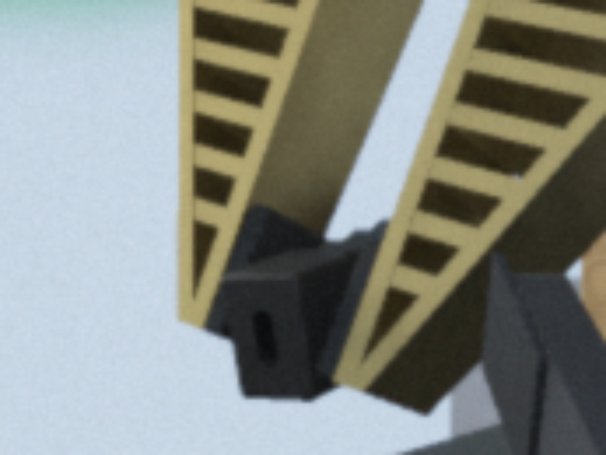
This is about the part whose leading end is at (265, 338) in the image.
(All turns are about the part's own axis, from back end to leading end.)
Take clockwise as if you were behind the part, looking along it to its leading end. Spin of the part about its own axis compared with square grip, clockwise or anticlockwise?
clockwise
